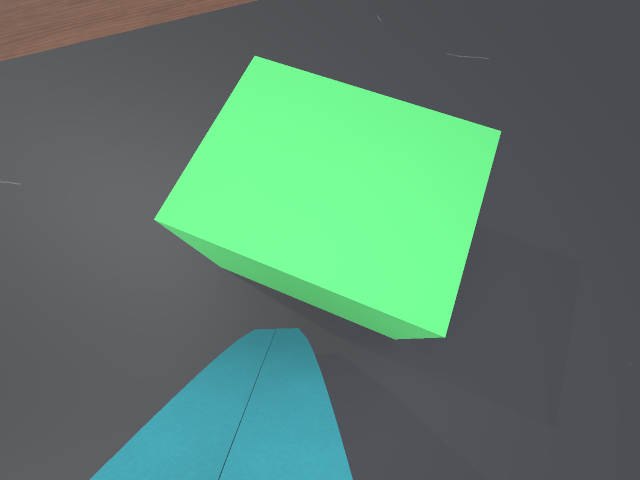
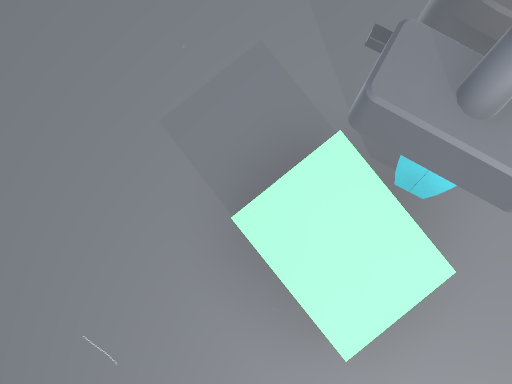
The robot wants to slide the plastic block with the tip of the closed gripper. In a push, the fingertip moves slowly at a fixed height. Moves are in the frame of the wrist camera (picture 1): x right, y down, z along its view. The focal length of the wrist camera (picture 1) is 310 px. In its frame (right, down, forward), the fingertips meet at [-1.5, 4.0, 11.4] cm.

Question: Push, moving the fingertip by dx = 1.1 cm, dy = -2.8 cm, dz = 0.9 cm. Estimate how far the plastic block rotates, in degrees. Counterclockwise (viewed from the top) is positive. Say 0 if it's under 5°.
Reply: 0
